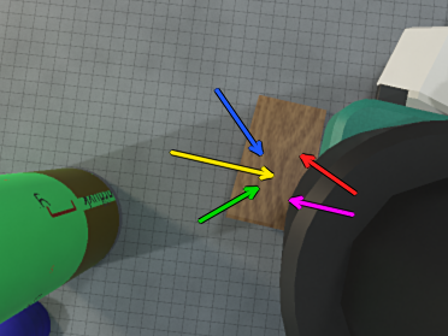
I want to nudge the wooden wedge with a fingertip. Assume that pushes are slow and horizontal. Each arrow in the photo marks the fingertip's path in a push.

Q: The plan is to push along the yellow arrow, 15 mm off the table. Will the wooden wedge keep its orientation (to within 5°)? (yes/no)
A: yes
